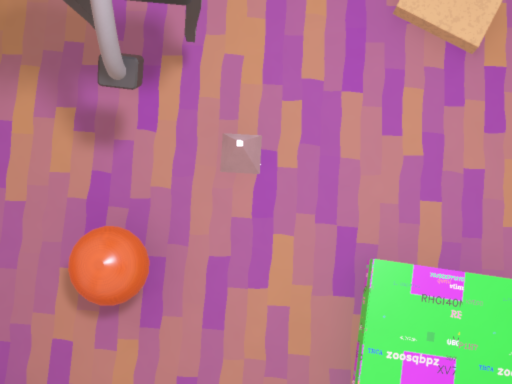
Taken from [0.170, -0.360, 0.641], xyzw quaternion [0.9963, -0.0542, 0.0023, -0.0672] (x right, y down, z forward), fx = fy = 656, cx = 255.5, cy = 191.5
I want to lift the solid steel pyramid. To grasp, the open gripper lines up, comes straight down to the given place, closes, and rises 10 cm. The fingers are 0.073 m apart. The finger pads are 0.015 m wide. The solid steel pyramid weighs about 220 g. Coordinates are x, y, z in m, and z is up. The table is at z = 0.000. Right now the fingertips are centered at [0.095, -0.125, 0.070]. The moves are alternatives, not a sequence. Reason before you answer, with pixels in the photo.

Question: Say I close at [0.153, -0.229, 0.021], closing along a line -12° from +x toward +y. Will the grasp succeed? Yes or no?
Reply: Open fingertips: [188, 142] and [263, 149]
Their height above the table: 0.021 m
Way in: clear.
The fingers overlap it by 0.028 m from their tips.
Width at the pads: 0.024 m
Once gripped, the pads press on it about 20° from head-on.
Weight: about 220 g
Center of mass: [240, 150], 0.002 m horizontally from the middle of where it's gripped
The pads can hold that.
Answer: Yes

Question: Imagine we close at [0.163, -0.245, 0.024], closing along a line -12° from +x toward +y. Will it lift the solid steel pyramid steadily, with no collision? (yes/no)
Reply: Open fingertips: [199, 157] and [275, 163]
Their height above the table: 0.024 m
Way in: clear.
The fingers overlap it by 0.021 m from their tips.
Width at the pads: 0.021 m
Once gripped, the pads press on it about 20° from head-on.
Weight: about 220 g
Center of mass: [240, 150], 0.008 m horizontally from the middle of where it's gripped
The pads can hold that.
Answer: yes

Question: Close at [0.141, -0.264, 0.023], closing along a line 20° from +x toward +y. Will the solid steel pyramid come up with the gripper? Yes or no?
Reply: Open fingertips: [182, 199] and [251, 166]
Their height above the table: 0.023 m
Way in: a finger hits the solid steel pyramid at [249, 157].
Answer: No

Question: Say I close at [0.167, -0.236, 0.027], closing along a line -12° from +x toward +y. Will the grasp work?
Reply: Open fingertips: [202, 146] and [278, 153]
Their height above the table: 0.027 m
Way in: clear.
The fingers overlap it by 0.022 m from their tips.
Width at the pads: 0.020 m
Once gripped, the pads press on it about 20° from head-on.
Weight: about 220 g
Center of mass: [240, 150], 0.002 m horizontally from the middle of where it's gripped
The pads can hold that.
Answer: Yes
